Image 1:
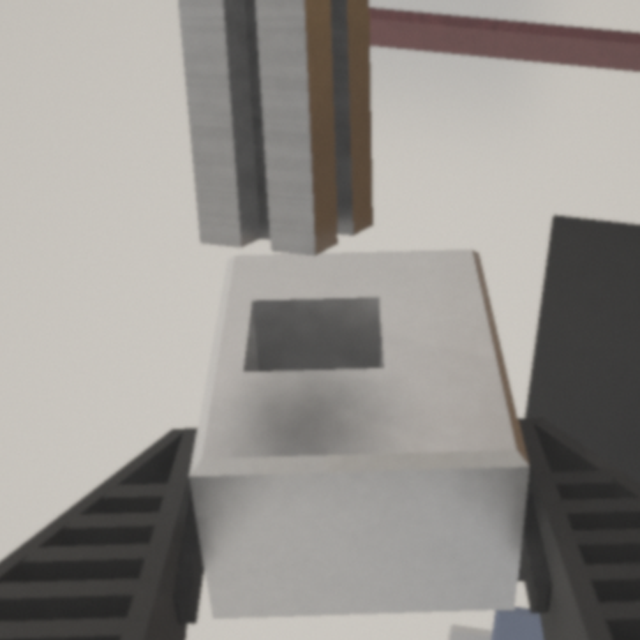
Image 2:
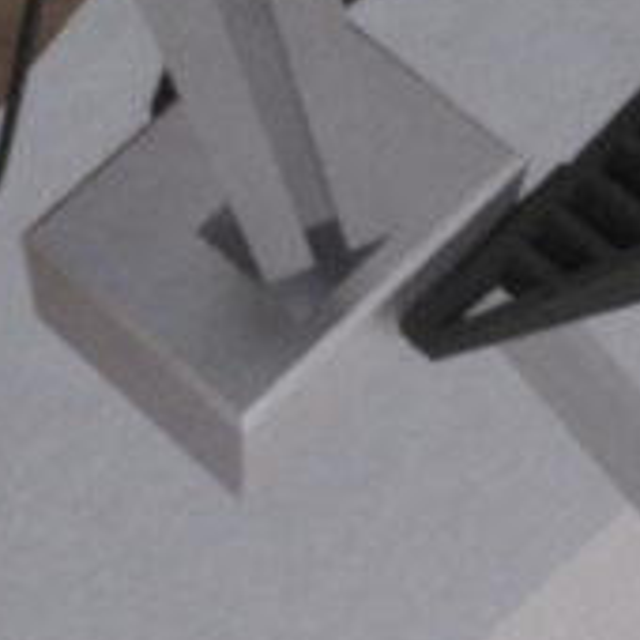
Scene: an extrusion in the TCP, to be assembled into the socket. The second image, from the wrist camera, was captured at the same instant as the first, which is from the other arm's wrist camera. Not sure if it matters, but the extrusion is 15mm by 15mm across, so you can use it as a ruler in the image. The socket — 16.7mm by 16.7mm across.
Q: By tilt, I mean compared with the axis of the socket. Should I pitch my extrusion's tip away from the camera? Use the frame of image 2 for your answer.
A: No.

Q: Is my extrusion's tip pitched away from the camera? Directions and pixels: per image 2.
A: Yes.

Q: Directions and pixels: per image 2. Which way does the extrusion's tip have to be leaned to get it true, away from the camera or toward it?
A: Toward

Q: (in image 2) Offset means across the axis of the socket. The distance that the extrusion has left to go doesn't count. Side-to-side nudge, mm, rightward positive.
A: -0.9 mm

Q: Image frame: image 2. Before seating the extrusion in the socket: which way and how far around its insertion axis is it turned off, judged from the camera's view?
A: clockwise 27°

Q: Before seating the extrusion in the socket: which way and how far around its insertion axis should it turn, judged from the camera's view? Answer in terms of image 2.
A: counterclockwise 27°

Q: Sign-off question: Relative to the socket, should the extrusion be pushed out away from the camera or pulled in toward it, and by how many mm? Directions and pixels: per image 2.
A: Out away from the camera, 2.7 mm

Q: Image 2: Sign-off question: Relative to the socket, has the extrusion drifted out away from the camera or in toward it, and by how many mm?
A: In toward the camera, 2.7 mm

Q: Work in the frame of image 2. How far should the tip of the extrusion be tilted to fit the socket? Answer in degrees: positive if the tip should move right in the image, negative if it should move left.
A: -8°

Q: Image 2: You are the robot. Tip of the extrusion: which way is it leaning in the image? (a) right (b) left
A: a

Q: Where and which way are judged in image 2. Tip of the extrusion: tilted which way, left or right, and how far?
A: 8° to the right
